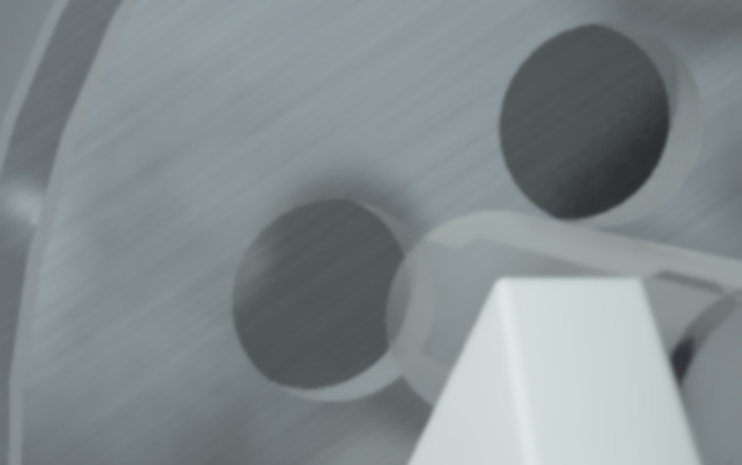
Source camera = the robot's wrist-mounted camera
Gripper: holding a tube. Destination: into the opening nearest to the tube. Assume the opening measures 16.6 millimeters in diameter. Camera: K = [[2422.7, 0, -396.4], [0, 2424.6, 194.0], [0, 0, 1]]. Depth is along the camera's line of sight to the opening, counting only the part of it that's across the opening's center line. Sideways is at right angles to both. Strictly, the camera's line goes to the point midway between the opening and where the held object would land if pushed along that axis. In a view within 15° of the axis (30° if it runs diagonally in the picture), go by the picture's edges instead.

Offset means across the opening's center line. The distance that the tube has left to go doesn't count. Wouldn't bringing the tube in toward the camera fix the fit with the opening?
Yes

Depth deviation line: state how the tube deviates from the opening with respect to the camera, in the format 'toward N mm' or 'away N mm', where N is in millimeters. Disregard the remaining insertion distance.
away 5 mm

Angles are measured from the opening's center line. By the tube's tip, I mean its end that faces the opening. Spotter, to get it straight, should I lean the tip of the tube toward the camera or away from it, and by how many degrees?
Toward the camera, 2°

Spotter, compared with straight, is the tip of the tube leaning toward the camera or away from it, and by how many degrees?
Away from the camera, 2°

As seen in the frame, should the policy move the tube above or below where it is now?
Below

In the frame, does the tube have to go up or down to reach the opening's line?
It has to go down in the frame.
